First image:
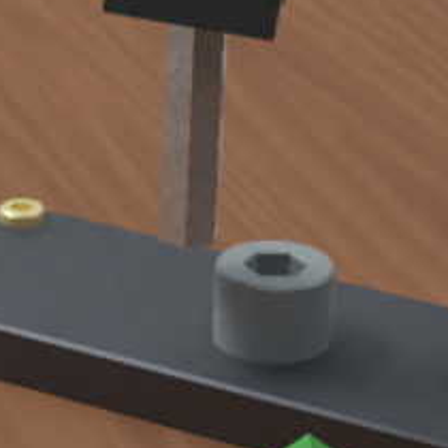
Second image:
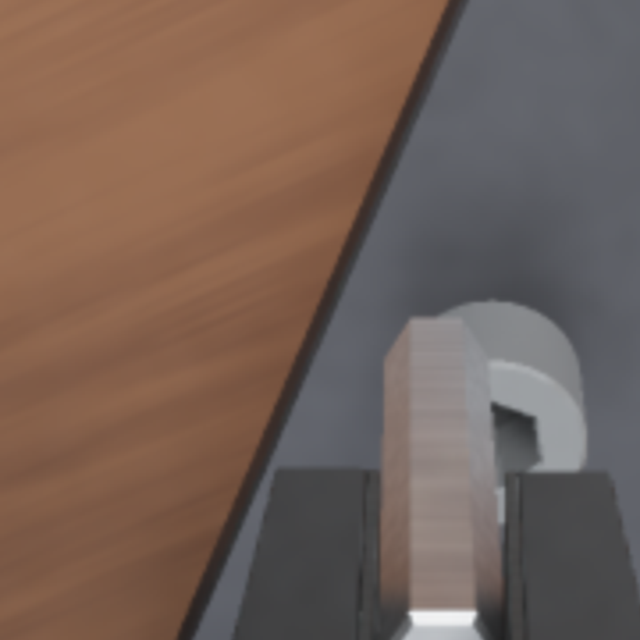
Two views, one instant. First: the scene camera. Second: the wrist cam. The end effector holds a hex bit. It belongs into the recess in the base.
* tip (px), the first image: [188, 239]
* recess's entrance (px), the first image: [275, 263]
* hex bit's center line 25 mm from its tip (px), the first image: [196, 53]
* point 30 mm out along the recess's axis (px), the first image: [286, 45]
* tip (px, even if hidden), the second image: [436, 355]
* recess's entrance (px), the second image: [493, 446]
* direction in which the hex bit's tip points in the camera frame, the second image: [0.01, -0.34, 0.94]
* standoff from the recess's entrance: 4.5 mm
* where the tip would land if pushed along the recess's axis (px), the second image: [436, 327]
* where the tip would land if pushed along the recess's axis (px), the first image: [187, 271]
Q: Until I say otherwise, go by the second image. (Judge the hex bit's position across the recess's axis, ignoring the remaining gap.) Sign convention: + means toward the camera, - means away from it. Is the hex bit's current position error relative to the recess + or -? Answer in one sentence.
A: The error is +.
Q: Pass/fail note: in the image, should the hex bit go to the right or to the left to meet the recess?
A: To the right
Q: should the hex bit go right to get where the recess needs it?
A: yes
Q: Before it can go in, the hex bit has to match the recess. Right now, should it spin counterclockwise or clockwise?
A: clockwise
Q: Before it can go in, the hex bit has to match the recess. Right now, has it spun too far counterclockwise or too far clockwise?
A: counterclockwise
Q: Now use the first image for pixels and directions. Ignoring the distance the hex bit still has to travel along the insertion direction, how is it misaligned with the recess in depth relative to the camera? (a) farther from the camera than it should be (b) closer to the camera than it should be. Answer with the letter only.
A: b
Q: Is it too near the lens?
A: Yes
